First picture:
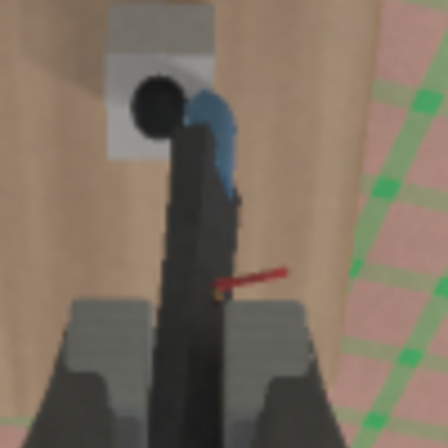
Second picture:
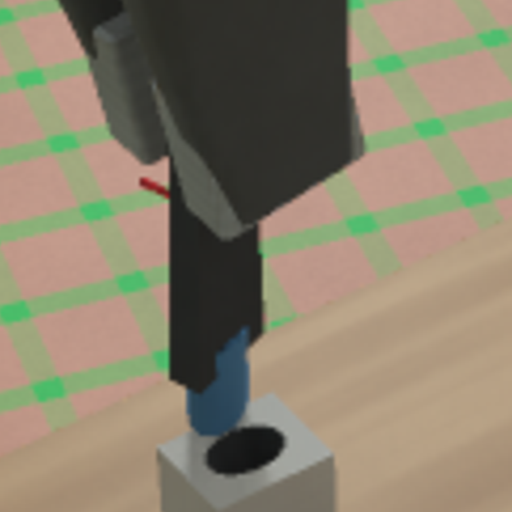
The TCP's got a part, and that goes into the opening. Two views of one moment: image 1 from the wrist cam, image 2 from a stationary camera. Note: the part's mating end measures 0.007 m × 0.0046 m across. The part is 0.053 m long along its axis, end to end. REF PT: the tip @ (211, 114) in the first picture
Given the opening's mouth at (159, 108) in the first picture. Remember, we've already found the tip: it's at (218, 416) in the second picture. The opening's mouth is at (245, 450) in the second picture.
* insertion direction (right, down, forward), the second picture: [0.04, 0.75, 0.66]
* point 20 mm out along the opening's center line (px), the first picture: (153, 249)

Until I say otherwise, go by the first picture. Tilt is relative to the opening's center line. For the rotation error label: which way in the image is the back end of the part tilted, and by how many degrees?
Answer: Left, 3°

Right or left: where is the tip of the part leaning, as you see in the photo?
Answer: right
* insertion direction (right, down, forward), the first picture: [0.00, -0.71, 0.71]
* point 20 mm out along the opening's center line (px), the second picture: (235, 281)
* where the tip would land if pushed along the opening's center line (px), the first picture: (211, 113)
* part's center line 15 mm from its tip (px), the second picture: (216, 294)

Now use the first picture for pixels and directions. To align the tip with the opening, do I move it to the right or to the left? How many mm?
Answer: 5.0 mm left

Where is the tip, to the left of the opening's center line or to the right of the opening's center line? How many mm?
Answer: 5.0 mm right
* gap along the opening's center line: 0.2 mm

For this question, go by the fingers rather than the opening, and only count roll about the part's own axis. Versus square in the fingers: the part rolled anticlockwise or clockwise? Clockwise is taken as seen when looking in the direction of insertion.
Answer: anticlockwise
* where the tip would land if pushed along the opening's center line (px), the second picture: (218, 418)
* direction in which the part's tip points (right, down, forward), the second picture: [0.00, 0.73, 0.69]
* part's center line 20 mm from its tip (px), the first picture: (199, 257)

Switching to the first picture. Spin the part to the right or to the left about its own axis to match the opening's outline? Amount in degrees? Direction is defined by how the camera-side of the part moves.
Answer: 20° right

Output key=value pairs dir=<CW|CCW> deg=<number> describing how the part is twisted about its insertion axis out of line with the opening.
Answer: dir=CCW deg=20
